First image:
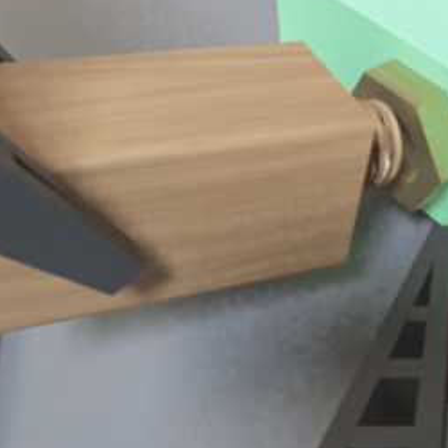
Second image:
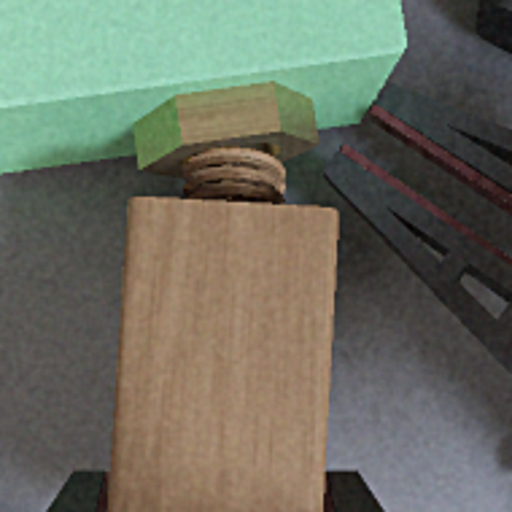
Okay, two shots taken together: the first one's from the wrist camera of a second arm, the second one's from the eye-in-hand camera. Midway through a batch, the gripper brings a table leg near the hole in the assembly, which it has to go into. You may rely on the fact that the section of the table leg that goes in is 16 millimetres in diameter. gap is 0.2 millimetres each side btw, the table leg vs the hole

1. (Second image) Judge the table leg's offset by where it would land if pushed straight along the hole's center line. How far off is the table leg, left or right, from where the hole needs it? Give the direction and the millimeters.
1 mm right

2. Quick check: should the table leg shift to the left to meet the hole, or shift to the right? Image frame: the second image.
It should shift to the left.

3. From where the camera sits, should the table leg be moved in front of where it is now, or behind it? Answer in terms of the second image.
behind

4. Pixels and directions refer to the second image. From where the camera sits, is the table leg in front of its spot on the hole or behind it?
in front

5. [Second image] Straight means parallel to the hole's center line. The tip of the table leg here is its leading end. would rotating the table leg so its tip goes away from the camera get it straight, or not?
no

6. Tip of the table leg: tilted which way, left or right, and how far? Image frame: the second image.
11° to the right

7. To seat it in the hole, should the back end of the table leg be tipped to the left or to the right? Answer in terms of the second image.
right

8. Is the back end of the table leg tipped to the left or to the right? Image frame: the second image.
left
